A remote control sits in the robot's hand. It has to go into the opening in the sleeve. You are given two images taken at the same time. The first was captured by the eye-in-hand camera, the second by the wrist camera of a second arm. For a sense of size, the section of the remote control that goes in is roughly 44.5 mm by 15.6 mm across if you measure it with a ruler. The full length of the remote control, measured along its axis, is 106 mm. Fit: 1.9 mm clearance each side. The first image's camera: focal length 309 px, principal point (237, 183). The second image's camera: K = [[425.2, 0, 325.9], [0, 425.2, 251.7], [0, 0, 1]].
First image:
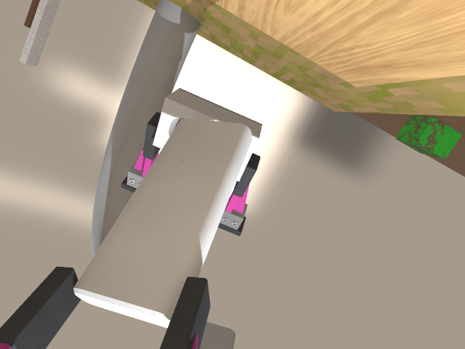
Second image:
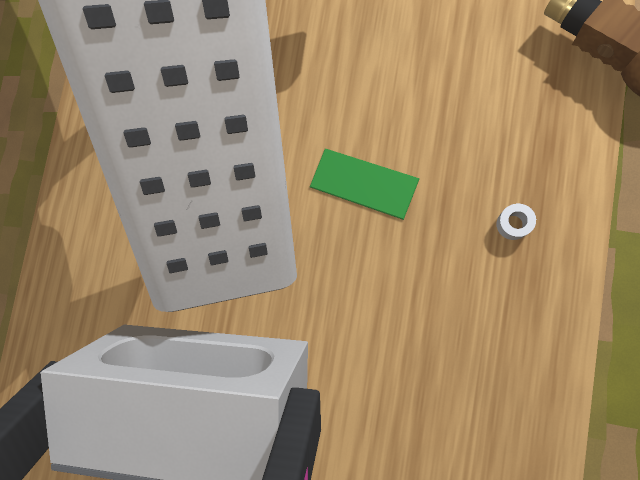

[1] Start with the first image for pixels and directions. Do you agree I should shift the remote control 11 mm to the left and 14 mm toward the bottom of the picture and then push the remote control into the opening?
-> Not yet. Tilt the remote control's rear end 9.4° to the right and 21.8° toward the top of the picture, pivoting on its tip. Roll it 24.0° clockwise, as seen from its rear end. Then make that move, and push it straight in.

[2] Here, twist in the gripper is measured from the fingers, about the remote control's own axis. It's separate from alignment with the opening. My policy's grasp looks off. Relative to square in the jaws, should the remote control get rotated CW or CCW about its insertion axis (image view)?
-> CW

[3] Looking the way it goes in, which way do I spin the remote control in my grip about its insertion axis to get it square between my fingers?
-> Clockwise
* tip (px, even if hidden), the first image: (215, 129)
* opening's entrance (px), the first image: (204, 141)
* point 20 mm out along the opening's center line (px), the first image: (196, 153)
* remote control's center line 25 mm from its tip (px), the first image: (200, 160)
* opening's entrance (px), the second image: (187, 354)
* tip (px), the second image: (227, 287)
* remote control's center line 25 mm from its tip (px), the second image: (211, 219)
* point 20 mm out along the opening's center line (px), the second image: (184, 287)
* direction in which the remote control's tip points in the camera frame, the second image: [0.05, 0.82, 0.57]
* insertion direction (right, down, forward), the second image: [-0.03, 0.98, 0.19]
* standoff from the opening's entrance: 15 mm
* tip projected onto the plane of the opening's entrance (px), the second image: (228, 333)
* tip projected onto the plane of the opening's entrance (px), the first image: (220, 121)

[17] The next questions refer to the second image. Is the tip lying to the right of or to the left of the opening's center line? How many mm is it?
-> 12 mm right

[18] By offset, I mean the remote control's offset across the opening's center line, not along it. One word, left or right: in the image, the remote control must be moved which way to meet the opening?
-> left
